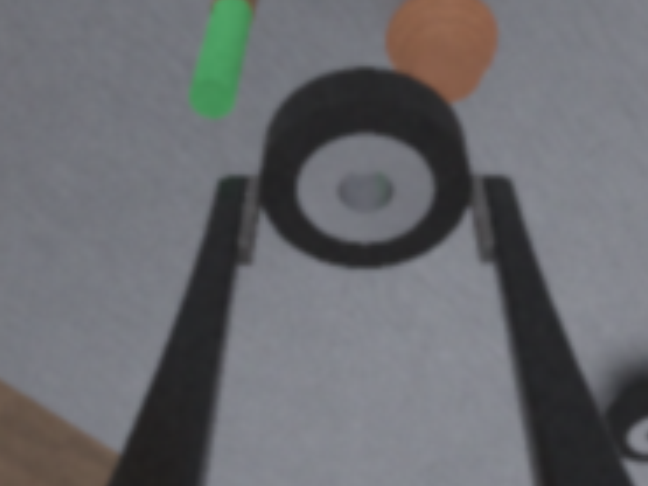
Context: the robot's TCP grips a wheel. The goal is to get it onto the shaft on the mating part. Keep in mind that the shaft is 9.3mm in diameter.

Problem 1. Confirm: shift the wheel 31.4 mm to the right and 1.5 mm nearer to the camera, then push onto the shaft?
No. That move goes the wrong way. Move the wheel 31.4 mm to the left and 1.5 mm nearer to the camera. Then guide it straight on.
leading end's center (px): (365, 153)
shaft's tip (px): (211, 99)
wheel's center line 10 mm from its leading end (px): (365, 183)
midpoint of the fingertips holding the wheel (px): (365, 183)
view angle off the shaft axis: 33°
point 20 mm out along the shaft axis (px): (197, 156)
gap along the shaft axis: 10.8 mm
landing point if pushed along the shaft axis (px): (364, 123)
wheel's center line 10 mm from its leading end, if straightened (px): (365, 183)
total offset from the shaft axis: 31.5 mm
